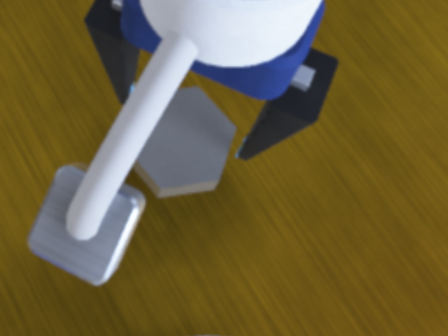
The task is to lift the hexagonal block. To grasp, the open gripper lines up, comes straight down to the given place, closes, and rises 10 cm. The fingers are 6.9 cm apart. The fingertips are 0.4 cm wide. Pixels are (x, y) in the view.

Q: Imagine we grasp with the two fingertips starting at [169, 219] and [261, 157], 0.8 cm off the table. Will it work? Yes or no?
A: No
